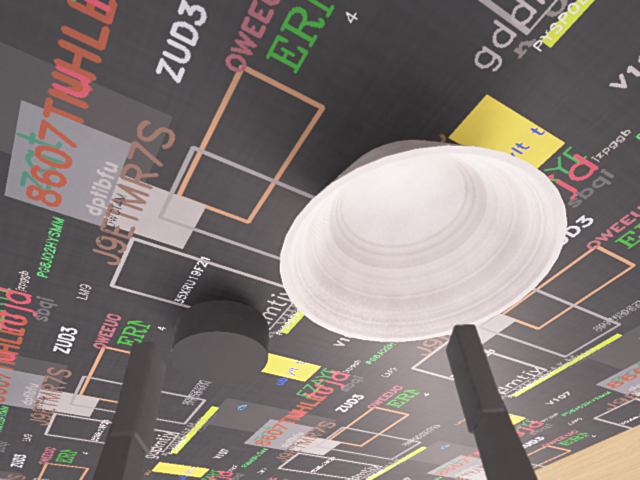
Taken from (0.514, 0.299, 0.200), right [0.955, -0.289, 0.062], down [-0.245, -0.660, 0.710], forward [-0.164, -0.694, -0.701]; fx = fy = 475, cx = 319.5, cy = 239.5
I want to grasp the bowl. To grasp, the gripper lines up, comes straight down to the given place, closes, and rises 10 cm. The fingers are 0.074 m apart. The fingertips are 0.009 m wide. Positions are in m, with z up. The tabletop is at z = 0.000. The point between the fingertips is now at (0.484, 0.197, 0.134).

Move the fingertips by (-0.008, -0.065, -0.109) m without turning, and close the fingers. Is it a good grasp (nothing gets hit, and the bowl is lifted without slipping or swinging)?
No.

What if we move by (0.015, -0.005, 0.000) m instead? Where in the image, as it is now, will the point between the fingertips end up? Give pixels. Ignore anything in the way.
(369, 344)

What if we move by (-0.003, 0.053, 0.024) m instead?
(177, 306)

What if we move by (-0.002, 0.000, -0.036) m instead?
(295, 247)

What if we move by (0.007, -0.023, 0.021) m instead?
(363, 455)
